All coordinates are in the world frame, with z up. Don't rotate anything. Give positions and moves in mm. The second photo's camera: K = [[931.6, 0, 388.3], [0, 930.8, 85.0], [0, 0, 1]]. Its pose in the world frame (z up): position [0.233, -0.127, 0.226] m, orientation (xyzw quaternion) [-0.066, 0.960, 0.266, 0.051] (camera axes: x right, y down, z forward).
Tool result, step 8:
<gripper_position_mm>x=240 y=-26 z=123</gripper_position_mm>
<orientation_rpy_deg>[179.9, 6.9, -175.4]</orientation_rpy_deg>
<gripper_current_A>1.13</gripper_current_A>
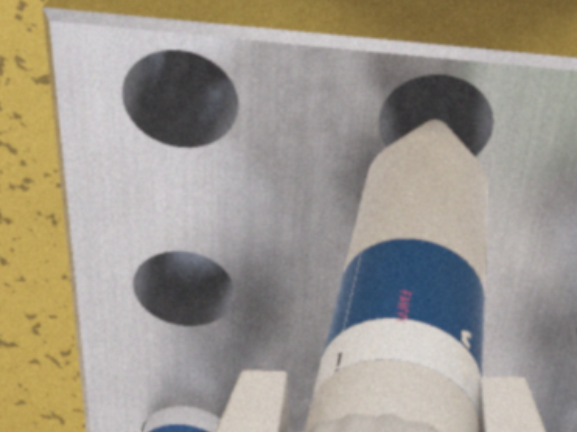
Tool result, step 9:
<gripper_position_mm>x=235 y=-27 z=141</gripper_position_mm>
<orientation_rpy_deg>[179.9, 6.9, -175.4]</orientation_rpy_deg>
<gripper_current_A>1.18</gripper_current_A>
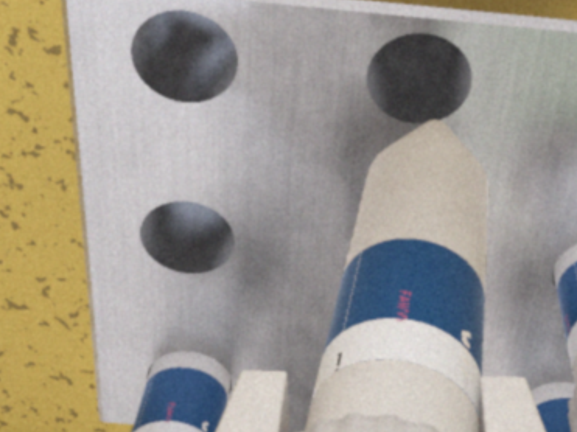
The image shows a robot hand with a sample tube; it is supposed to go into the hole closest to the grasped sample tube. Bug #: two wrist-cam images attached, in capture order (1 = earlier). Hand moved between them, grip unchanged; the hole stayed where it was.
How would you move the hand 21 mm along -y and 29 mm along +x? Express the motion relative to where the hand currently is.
x=29 y=-21 z=0

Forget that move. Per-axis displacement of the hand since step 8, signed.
x=-5 y=-1 z=18

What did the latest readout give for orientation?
[179.9, 6.9, -175.4]
